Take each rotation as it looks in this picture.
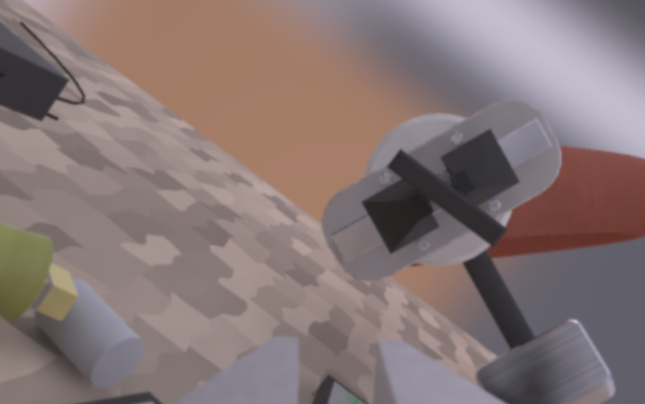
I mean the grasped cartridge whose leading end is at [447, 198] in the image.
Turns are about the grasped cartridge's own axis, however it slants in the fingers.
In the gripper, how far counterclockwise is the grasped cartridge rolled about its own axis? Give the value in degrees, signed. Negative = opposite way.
24
